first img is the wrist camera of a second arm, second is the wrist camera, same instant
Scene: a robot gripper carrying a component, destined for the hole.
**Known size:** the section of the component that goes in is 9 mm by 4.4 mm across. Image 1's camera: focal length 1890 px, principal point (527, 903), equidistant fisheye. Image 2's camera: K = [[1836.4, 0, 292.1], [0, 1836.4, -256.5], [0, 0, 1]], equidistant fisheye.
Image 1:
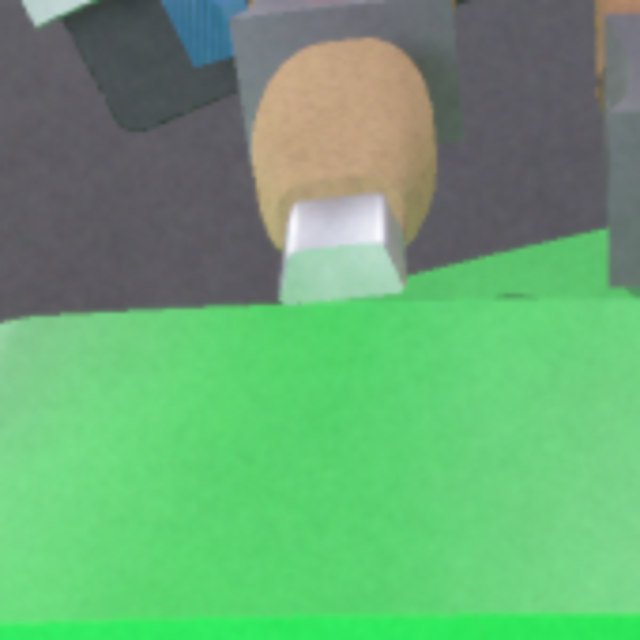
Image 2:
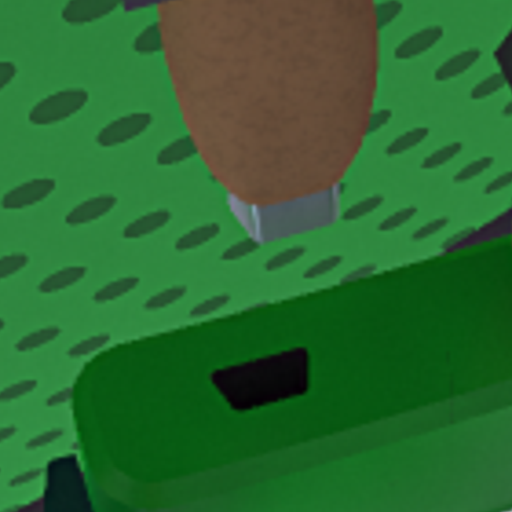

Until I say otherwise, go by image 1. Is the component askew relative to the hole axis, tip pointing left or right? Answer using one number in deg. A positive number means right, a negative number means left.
5
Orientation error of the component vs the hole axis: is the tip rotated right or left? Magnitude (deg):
Right, 5°
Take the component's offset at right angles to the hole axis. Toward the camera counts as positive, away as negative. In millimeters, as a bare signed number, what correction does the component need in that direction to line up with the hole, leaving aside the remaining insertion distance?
1
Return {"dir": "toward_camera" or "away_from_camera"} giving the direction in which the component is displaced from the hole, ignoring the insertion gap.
{"dir": "away_from_camera"}
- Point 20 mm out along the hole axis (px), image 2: (267, 273)
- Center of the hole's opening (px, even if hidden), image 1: (249, 427)
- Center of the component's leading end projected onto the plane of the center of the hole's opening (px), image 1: (294, 456)
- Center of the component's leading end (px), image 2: (290, 212)
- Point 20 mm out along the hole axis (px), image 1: (292, 278)
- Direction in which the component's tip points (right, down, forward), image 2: [0.06, 0.70, 0.71]
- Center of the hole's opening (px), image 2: (264, 380)
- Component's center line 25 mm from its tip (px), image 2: (268, 33)
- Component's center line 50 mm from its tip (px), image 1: (350, 47)
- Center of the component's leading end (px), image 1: (339, 272)
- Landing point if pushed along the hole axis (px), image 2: (283, 354)
